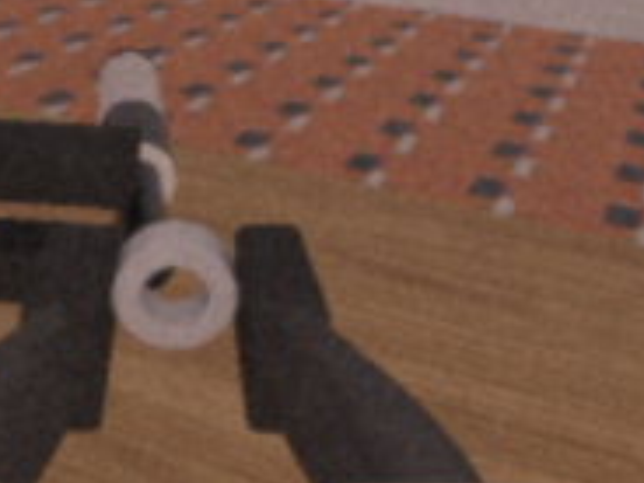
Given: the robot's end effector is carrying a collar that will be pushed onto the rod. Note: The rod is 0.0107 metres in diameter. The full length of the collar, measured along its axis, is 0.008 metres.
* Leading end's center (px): (175, 272)
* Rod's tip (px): (144, 265)
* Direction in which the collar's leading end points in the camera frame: [0.00, -0.44, 0.90]
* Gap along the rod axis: 6 mm
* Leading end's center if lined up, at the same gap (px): (145, 279)
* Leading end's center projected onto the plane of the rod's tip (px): (173, 259)
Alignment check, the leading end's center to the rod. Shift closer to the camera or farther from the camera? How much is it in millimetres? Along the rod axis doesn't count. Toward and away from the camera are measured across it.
Farther, 1 mm
